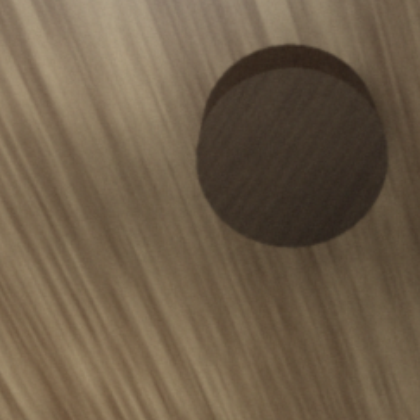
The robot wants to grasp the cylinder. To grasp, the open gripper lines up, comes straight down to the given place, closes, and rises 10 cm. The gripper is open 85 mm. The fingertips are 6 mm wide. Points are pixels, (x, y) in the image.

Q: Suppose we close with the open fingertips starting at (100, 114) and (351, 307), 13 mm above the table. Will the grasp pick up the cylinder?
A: No
